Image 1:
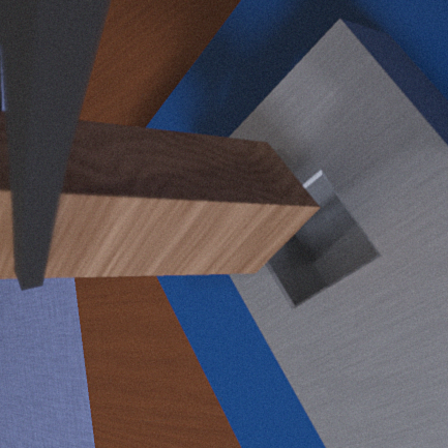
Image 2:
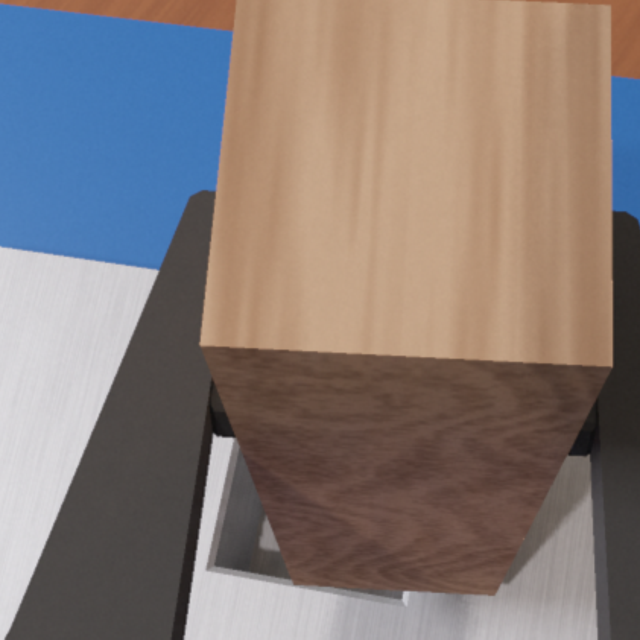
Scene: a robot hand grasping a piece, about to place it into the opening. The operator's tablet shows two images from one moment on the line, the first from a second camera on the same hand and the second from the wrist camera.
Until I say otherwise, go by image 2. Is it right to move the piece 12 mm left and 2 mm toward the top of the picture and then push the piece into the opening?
Not yet. Swing the piece's back end 6.9° left and 2.9° toward the bottom of the picture, pivoting on its tip. Roll it 7.5° clockwise, as seen from its back end. Then make that move, and slide it straight in.
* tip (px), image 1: [261, 209]
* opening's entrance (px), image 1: [306, 242]
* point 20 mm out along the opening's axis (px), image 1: [262, 245]
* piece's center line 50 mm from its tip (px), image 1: [112, 202]
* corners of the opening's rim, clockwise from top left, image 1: [249, 232], [320, 174], [376, 254], [292, 306]
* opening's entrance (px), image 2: [324, 485]
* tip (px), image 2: [399, 489]
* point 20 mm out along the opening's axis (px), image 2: [300, 461]
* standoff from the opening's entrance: 11 mm
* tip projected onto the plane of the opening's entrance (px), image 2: [408, 501]
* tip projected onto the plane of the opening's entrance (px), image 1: [285, 208]
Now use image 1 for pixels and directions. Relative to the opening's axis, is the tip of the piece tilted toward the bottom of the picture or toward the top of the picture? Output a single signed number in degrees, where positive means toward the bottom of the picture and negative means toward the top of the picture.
+2.7
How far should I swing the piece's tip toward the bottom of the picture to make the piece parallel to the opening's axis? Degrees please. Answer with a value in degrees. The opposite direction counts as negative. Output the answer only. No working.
-2.7
